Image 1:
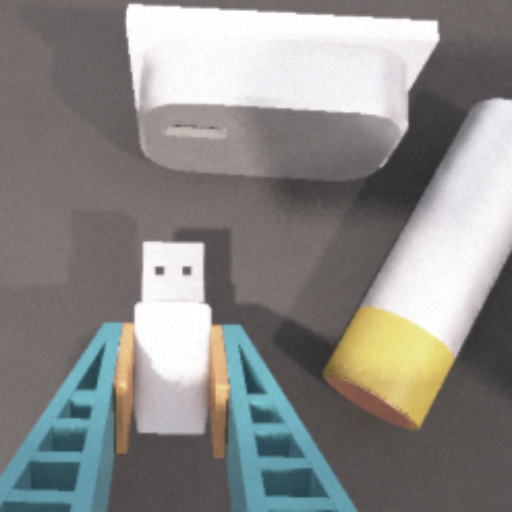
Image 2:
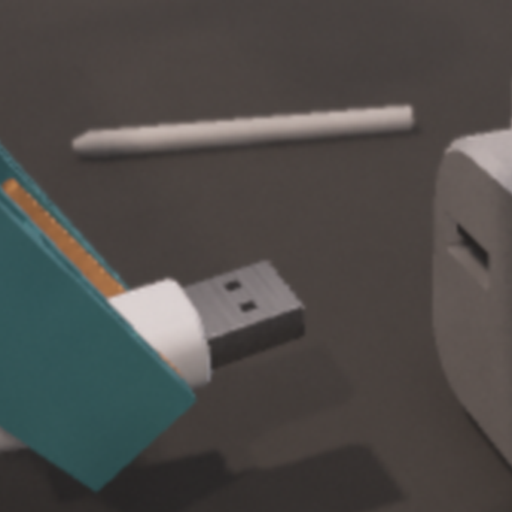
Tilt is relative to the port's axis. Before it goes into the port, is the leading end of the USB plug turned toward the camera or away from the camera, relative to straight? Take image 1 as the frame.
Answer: toward
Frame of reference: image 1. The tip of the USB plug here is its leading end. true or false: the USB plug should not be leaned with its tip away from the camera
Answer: false
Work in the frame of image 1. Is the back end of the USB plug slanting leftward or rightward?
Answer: It slants rightward.
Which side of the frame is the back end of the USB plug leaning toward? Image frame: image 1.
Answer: Right
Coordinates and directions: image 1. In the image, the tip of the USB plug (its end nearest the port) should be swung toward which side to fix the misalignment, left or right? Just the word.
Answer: right
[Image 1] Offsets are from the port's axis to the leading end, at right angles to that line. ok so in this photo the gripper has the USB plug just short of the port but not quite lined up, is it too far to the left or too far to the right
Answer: too far to the left
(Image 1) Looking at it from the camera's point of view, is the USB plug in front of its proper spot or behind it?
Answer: behind
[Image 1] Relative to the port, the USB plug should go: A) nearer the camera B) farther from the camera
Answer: A
